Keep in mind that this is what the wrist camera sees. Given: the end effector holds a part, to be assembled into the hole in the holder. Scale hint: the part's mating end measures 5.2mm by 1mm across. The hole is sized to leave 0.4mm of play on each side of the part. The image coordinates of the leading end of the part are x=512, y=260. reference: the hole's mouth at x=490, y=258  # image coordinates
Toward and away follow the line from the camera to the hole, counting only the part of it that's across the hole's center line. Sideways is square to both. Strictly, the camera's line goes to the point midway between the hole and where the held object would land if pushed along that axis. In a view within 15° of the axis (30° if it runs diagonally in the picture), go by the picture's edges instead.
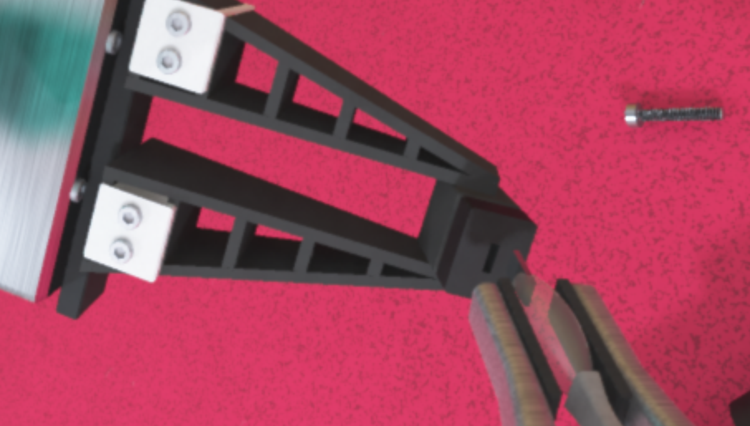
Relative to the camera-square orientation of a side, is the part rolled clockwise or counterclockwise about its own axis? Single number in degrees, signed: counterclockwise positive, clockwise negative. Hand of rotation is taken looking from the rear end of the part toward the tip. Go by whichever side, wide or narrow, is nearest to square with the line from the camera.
-34

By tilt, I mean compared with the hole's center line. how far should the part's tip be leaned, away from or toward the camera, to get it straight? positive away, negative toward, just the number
+14°

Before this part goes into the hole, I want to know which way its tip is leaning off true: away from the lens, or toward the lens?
Toward the lens

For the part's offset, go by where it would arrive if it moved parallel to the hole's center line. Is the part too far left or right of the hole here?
right

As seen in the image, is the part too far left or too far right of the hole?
Too far right

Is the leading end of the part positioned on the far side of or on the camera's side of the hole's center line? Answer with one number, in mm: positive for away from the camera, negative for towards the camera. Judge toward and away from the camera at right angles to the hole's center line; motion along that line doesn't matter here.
-2.0

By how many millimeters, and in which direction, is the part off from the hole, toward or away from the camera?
2.0 mm toward the camera

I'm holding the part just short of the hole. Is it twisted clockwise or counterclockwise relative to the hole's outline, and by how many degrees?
Counterclockwise, 11 degrees.

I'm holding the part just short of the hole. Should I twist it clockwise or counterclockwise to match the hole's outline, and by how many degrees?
Clockwise, 11 degrees.

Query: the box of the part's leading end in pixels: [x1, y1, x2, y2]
[505, 249, 518, 272]

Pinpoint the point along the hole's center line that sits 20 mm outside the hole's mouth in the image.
x=532, y=314

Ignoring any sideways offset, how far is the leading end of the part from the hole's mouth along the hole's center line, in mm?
7.7 mm

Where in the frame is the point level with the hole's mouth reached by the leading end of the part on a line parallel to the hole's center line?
x=497, y=242

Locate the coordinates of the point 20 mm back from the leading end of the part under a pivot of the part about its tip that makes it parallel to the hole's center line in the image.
x=559, y=321
